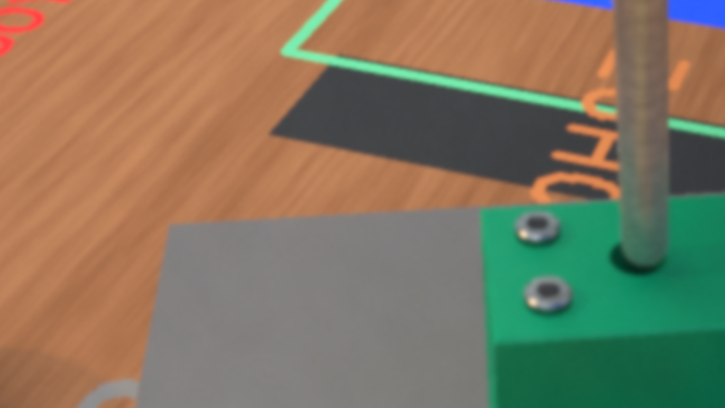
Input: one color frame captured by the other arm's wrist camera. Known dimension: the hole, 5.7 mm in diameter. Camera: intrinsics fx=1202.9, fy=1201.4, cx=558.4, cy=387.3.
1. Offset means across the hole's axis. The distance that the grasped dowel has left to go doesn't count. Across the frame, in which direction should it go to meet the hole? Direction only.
left

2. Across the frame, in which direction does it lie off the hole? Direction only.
right

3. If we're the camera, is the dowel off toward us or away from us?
toward us

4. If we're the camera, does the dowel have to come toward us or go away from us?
away from us

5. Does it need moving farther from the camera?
Yes.

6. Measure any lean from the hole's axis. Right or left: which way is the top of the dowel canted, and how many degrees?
Left, 4 degrees

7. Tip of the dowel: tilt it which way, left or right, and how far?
4° to the left

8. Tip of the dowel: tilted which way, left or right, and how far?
4° to the right
